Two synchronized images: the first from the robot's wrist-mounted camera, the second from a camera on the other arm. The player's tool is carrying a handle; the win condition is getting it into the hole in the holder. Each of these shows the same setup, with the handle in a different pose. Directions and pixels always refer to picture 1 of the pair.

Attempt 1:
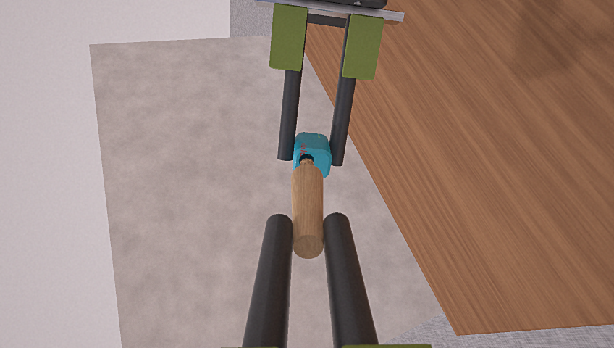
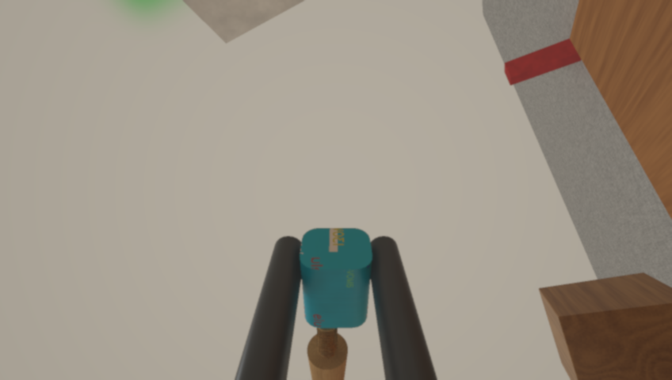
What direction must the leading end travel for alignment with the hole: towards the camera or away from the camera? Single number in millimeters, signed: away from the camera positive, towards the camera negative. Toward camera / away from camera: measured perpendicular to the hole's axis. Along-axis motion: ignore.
0

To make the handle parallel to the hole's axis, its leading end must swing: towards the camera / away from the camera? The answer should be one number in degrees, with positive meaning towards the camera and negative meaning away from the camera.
0

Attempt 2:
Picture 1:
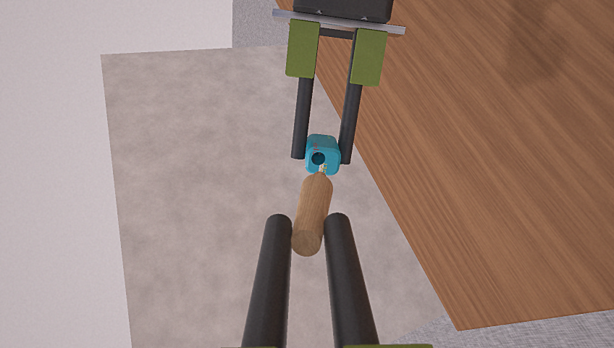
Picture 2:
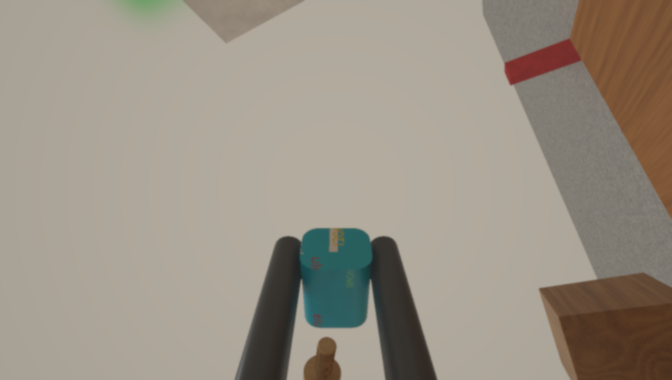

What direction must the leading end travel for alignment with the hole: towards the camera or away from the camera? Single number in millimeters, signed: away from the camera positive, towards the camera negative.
-3

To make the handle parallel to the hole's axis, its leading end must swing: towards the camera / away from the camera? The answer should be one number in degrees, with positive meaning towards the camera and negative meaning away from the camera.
7

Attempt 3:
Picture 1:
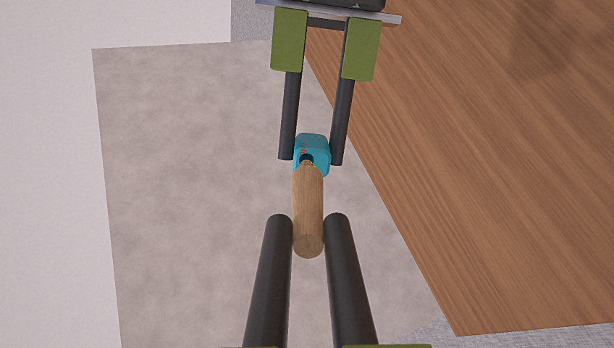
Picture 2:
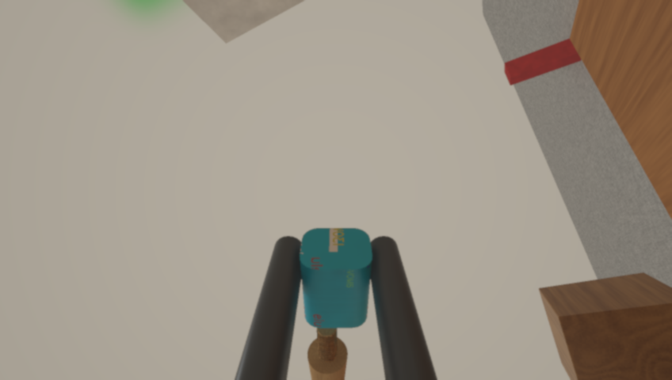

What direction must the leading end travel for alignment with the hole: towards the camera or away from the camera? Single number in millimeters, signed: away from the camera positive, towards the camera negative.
0

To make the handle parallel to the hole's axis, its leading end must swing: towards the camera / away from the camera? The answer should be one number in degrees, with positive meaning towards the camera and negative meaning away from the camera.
0

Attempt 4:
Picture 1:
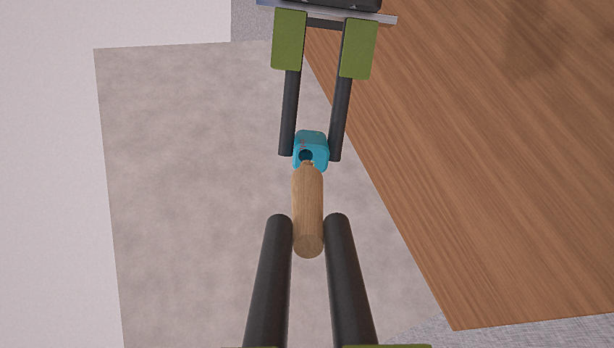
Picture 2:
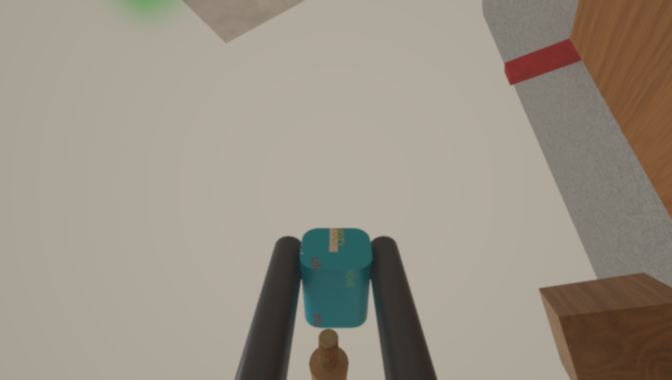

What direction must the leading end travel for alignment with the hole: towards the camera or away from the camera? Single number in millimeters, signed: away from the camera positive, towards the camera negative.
0

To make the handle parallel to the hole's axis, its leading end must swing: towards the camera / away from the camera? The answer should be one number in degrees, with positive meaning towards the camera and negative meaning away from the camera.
0

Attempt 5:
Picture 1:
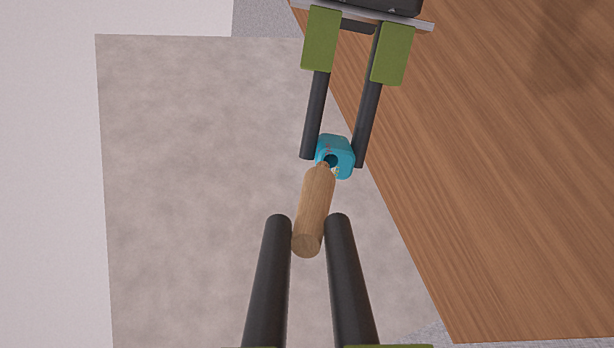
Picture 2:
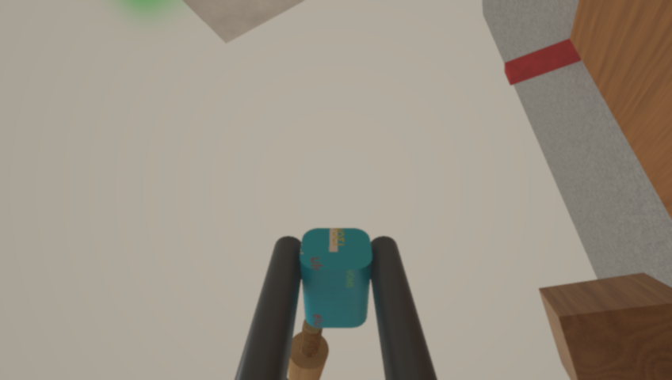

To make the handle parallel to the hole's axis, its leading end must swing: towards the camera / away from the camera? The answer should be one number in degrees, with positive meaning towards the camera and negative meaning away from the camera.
2

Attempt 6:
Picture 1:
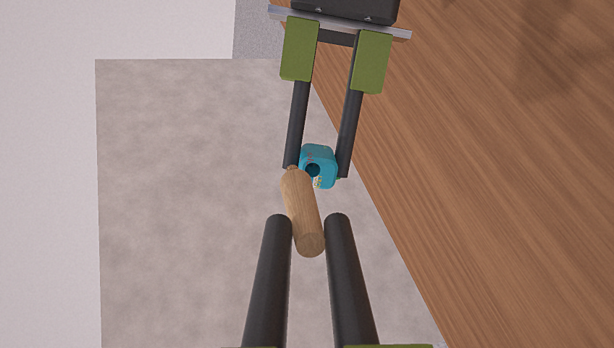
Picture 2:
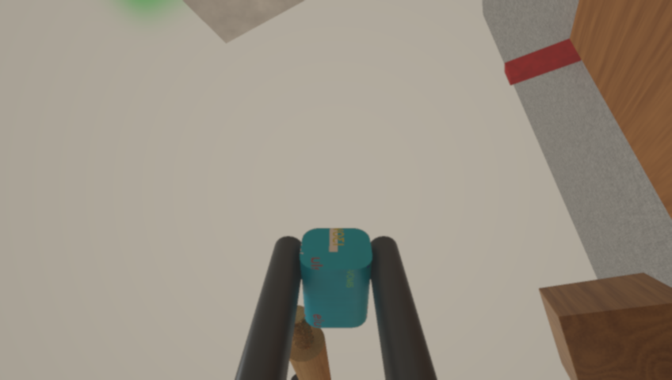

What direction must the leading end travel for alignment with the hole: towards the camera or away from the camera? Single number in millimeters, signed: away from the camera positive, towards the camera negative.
0

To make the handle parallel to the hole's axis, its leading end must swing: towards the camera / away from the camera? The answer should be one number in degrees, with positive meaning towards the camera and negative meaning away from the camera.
-1
